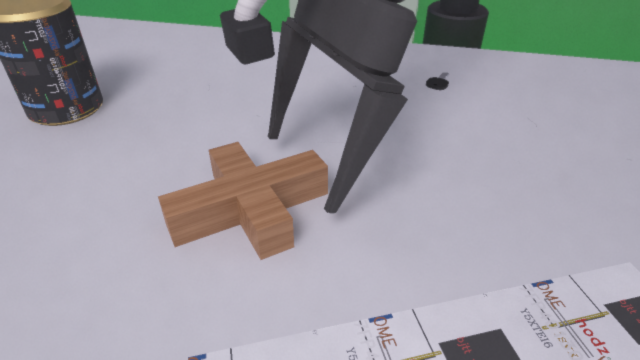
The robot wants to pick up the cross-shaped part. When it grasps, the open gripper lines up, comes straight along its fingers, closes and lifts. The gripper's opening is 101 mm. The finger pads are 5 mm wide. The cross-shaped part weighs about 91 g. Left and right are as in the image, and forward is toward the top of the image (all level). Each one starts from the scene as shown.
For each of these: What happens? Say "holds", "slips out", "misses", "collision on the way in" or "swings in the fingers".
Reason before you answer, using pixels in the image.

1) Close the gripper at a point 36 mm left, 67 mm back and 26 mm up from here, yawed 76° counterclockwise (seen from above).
Open fingertips: (155, 213) and (312, 189)
Their height above the table: 47 mm
Way in: clear.
Between the pads: nothing. They close 18 mm short of it.
Answer: misses

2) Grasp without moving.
Open fingertips: (273, 139) and (327, 208)
Their height above the table: 20 mm
Way in: clear.
The fingers overlap it by 10 mm from their tips.
Width at the pads: 25 mm
Once gripped, the pads press on it head-on.
Weight: about 91 g
Center of mass: (248, 195)
The pads can hold that.
Answer: holds
